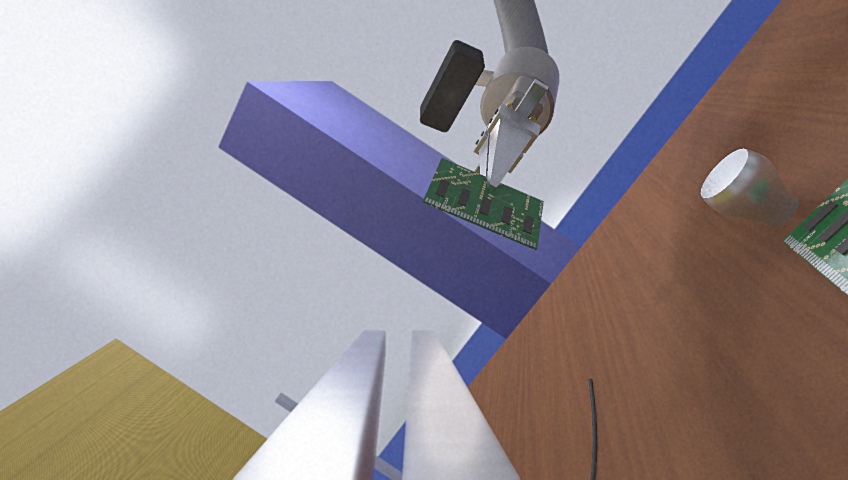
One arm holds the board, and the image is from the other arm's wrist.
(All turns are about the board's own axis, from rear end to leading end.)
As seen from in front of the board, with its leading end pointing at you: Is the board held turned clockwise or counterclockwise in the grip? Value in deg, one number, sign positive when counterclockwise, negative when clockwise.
7
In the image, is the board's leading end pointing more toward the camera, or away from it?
Toward
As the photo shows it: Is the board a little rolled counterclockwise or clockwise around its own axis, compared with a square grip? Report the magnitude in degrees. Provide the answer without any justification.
Counterclockwise, 7 degrees
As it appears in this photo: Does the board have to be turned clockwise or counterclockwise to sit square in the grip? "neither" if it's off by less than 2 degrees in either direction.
Clockwise
